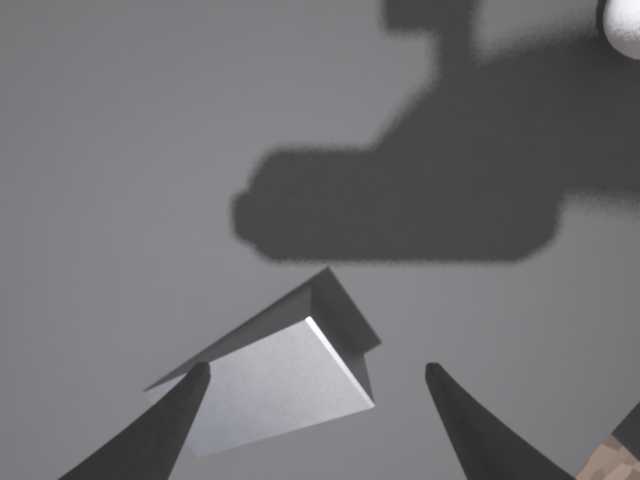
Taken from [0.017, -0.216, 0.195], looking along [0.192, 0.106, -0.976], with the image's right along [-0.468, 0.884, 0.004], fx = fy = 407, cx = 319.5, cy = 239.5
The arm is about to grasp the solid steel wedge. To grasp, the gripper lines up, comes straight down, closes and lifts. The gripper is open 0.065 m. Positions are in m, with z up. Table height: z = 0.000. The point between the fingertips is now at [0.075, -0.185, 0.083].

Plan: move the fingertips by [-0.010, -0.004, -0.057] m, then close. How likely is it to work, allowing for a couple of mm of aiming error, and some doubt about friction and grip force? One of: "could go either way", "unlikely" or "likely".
unlikely

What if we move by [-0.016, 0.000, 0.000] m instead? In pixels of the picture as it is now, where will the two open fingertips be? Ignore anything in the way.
[232, 328] and [452, 329]

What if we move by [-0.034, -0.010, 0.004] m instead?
[225, 262] and [461, 263]

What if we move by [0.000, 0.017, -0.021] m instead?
[270, 360] and [451, 360]
